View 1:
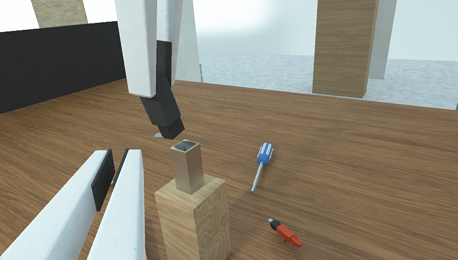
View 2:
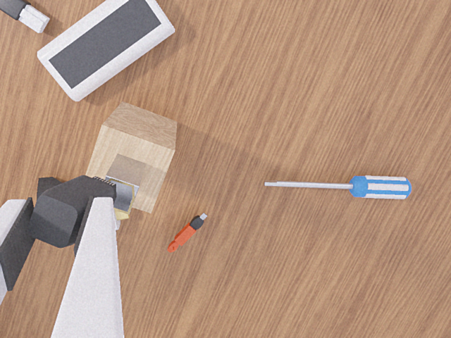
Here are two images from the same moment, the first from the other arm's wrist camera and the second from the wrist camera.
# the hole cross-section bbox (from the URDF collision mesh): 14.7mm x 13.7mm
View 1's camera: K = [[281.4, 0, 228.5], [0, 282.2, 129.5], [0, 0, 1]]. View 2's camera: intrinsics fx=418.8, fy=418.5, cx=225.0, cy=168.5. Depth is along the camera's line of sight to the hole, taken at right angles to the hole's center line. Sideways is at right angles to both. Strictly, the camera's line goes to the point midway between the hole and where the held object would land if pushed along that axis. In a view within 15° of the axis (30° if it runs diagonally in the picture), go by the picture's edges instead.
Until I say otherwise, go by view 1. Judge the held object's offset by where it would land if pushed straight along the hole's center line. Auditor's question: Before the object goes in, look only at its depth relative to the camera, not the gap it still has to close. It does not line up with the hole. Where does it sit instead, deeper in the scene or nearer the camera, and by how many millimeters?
Nearer the camera, 2 mm
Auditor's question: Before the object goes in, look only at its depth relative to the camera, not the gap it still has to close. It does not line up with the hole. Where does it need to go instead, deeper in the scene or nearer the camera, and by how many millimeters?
Deeper in the scene, 2 mm
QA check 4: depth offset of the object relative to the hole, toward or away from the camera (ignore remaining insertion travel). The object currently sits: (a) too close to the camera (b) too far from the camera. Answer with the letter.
a
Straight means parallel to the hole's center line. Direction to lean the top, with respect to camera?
Away from the camera.
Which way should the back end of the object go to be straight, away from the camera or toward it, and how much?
Away from the camera, 5 degrees.
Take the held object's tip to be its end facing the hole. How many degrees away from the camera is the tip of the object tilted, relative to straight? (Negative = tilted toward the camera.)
5°
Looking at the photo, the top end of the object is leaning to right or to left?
left
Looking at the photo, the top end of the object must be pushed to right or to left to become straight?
right
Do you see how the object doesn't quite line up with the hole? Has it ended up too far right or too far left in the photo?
It's ended up too far left.
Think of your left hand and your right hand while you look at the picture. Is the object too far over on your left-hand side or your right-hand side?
It's too far over on the left-hand side.
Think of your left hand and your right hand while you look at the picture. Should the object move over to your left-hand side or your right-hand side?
It should move over to the right-hand side.
